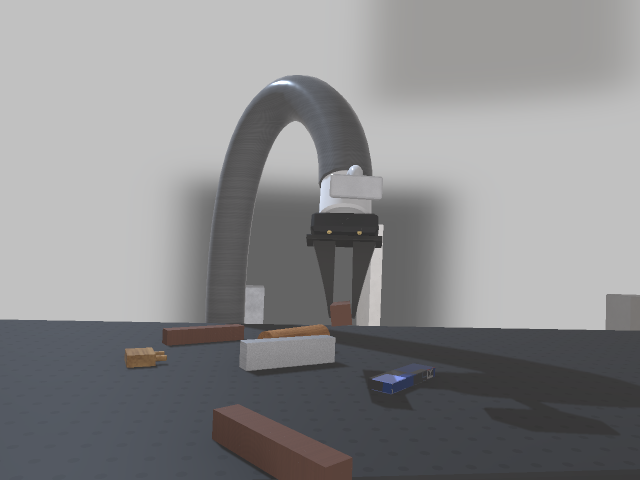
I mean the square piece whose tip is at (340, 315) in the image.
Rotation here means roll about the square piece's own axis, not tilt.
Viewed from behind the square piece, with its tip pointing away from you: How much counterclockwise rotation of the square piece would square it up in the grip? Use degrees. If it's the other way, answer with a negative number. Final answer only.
7
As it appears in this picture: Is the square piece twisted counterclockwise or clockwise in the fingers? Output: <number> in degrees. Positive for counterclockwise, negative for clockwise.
7
